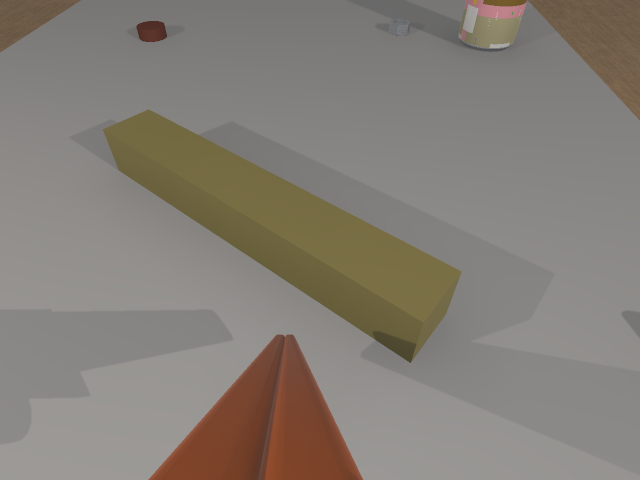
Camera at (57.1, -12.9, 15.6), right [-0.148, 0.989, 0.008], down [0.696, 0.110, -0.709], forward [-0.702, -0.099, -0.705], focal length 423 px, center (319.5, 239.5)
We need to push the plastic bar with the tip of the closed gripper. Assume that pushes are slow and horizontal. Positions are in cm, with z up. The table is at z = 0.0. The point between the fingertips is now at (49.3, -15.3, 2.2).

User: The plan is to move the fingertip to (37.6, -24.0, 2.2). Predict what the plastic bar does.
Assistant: It slides, and turns clockwise by about 10° (seen from above).
